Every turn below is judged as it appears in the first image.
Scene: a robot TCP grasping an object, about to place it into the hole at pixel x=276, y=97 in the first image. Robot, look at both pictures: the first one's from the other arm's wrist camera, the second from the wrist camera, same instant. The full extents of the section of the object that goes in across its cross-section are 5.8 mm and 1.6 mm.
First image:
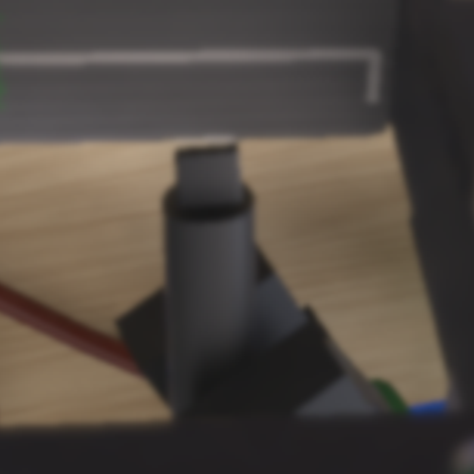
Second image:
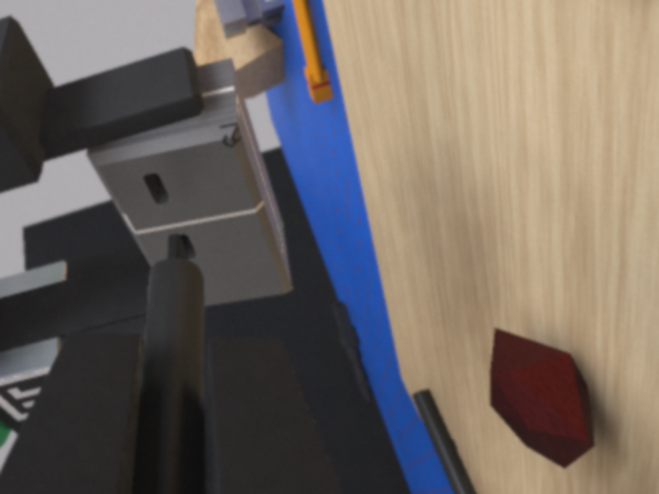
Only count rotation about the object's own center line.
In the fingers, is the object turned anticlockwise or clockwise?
clockwise
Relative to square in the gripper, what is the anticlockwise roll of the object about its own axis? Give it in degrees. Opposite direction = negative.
-16
